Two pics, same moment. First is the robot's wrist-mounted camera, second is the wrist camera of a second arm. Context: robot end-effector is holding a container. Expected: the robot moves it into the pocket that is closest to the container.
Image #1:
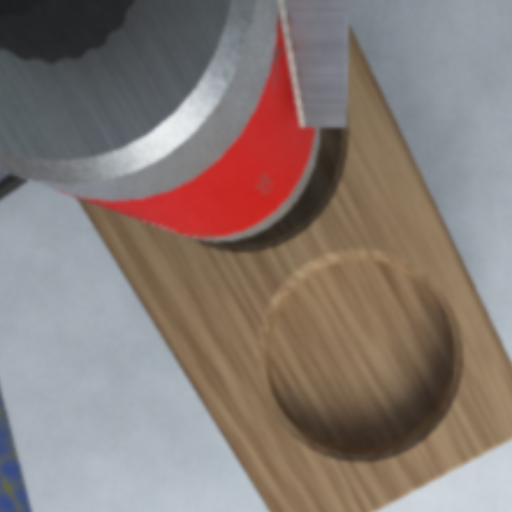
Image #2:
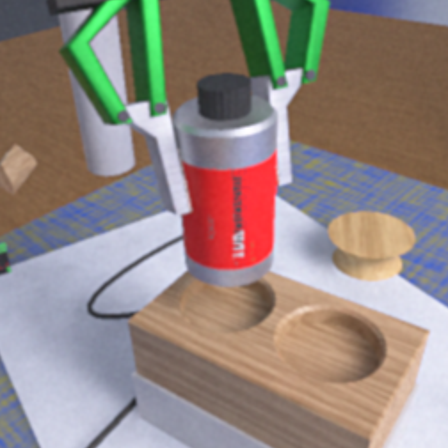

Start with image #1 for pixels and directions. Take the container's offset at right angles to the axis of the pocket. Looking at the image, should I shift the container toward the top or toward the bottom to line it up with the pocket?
Shift it toward the top of the image.

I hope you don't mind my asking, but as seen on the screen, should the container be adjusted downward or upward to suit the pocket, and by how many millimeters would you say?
Upward, 4.6 mm
